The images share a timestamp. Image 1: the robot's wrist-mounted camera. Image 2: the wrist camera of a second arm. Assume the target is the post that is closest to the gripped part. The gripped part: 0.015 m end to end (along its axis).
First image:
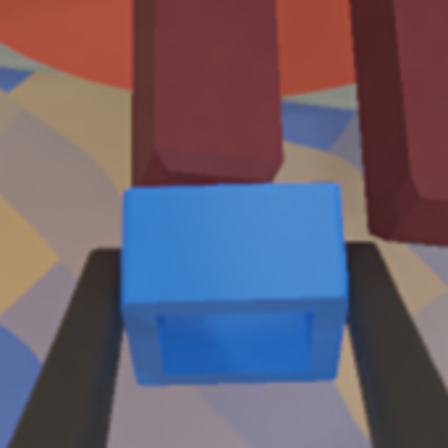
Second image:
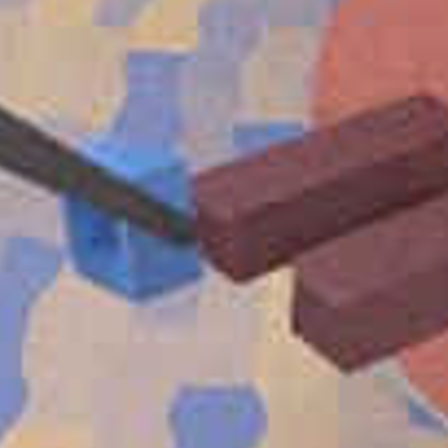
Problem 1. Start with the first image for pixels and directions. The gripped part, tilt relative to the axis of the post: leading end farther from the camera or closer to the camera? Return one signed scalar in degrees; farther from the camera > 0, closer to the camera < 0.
0

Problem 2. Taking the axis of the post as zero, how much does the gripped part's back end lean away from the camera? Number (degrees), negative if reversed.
0

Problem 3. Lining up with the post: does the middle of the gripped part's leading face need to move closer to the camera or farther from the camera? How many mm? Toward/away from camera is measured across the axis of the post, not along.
10.7 mm farther

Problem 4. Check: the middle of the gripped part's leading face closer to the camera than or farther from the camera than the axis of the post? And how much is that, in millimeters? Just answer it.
10.7 mm closer

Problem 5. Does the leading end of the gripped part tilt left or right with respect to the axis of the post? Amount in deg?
0°

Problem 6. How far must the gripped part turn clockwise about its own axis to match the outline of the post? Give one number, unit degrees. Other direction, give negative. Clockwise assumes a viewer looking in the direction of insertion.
15

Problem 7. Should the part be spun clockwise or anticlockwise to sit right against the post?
clockwise

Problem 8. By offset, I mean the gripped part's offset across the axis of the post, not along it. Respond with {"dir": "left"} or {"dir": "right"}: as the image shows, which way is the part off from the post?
{"dir": "right"}

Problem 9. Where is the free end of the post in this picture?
[205, 200]

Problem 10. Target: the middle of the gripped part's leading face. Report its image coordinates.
[232, 234]

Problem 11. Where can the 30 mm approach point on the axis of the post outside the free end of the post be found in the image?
[208, 414]

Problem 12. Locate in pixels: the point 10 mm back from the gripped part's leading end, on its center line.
[234, 309]

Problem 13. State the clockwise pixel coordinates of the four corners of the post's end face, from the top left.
[167, 170], [265, 181], [240, 227], [147, 218]

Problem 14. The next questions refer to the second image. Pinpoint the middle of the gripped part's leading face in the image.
[159, 204]

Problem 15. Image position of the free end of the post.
[204, 234]

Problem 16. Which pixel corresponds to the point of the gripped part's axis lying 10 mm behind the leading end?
[115, 221]

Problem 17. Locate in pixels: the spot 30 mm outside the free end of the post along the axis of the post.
[74, 284]

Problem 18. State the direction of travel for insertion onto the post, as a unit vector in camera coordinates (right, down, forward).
[0.81, -0.32, 0.48]

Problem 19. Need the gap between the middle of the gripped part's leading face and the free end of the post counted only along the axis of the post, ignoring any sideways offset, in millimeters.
10.9

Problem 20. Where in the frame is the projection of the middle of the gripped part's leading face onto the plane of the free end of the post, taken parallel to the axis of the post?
[206, 187]

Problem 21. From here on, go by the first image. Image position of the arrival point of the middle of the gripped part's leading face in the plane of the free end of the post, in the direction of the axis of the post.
[230, 158]

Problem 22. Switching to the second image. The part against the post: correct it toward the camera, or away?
away

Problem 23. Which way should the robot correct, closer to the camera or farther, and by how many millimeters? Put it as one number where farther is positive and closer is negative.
+7.4 mm
